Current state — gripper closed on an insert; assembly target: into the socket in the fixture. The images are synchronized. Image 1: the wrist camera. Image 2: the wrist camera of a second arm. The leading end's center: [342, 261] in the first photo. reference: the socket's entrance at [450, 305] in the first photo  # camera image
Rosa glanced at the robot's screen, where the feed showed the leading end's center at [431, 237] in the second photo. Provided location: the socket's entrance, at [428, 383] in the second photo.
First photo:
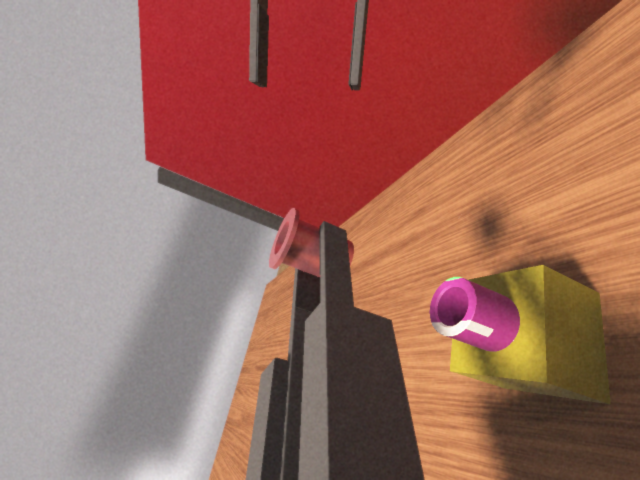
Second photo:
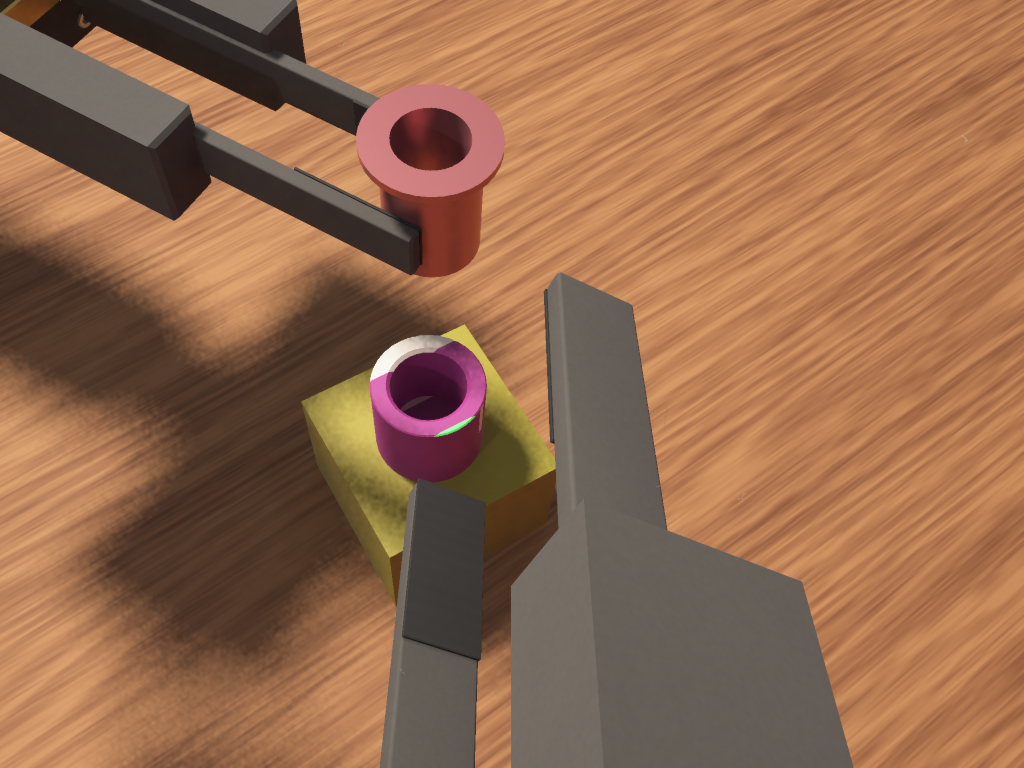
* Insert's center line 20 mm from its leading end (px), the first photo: [305, 247]
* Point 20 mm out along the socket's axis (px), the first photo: [422, 294]
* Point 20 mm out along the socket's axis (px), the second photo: [427, 347]
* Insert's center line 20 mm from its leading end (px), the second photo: [431, 179]
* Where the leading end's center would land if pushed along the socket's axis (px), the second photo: [433, 384]
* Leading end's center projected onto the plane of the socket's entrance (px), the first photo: [449, 304]
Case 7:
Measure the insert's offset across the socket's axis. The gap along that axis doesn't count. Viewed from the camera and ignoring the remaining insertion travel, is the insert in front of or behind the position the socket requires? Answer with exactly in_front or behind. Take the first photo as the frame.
behind
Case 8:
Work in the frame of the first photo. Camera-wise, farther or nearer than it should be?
Farther
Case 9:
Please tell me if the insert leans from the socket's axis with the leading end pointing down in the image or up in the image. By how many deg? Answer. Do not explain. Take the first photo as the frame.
0 deg
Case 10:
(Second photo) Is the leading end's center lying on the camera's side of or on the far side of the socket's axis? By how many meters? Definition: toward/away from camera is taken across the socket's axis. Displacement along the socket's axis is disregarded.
0.0003 m to the camera's side
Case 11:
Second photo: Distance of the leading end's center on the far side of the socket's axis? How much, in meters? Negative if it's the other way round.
-0.0003
